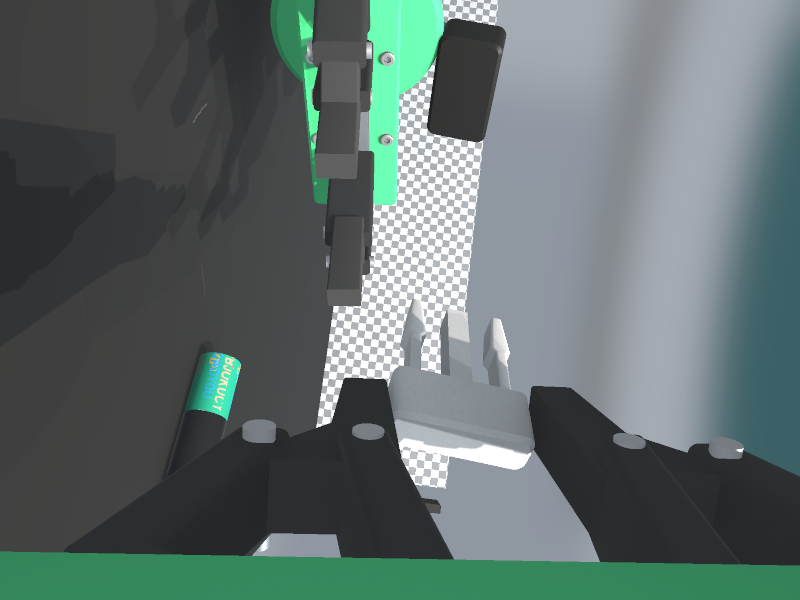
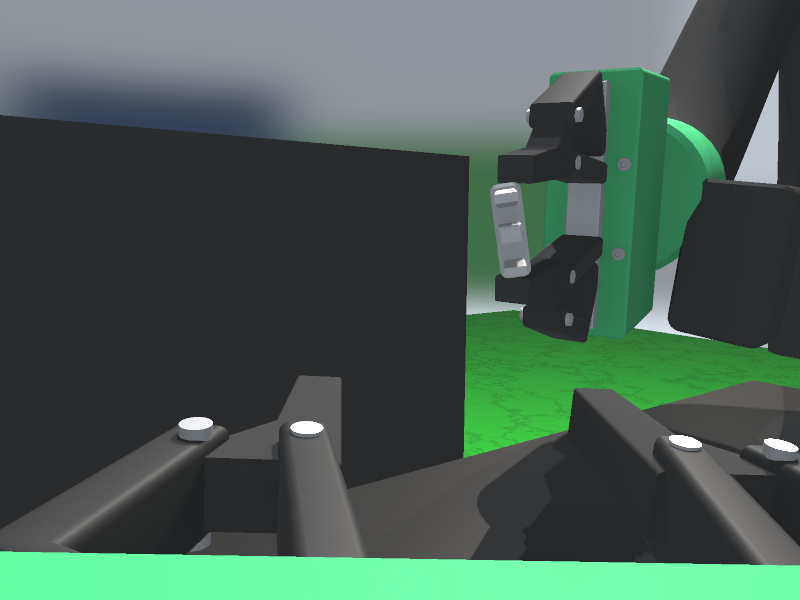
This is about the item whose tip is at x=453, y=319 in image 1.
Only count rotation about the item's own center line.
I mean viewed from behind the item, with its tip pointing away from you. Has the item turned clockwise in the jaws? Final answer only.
yes
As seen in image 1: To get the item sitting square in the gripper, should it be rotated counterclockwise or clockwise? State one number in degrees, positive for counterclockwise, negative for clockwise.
+9
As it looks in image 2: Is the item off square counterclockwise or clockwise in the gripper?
counterclockwise
